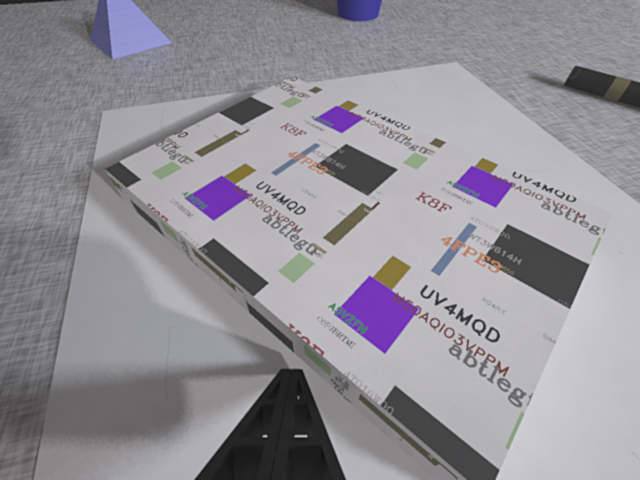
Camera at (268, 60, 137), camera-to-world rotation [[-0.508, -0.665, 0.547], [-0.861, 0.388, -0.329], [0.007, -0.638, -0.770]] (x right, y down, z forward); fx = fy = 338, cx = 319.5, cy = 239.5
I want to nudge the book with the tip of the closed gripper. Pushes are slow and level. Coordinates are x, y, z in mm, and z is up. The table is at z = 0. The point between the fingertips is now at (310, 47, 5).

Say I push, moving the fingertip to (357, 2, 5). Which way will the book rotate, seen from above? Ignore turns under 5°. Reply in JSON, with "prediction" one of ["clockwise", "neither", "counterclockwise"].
{"prediction": "neither"}
